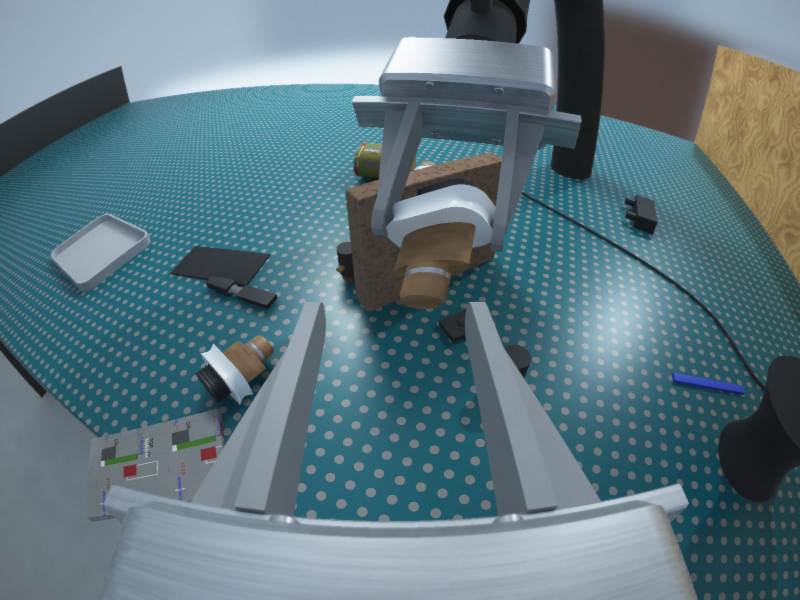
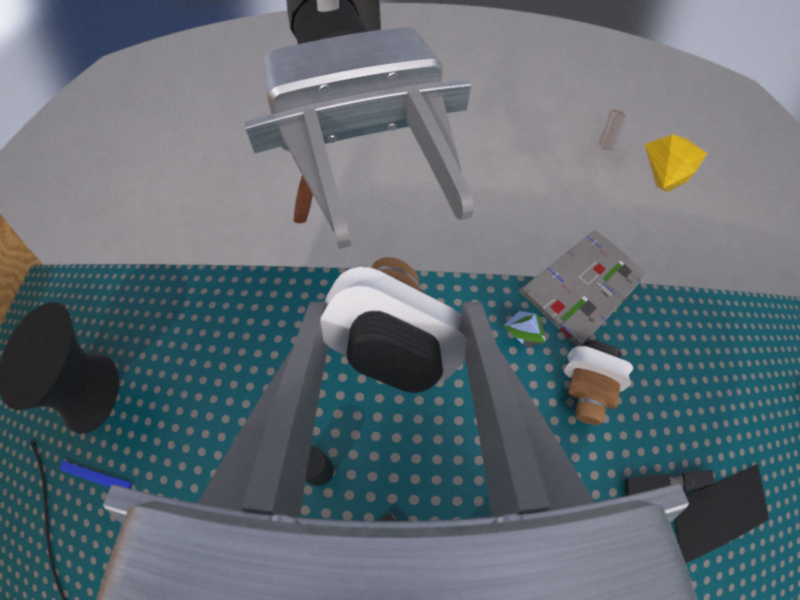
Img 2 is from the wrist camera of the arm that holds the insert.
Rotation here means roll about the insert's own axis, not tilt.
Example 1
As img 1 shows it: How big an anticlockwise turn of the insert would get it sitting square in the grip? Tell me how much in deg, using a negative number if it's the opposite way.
-31
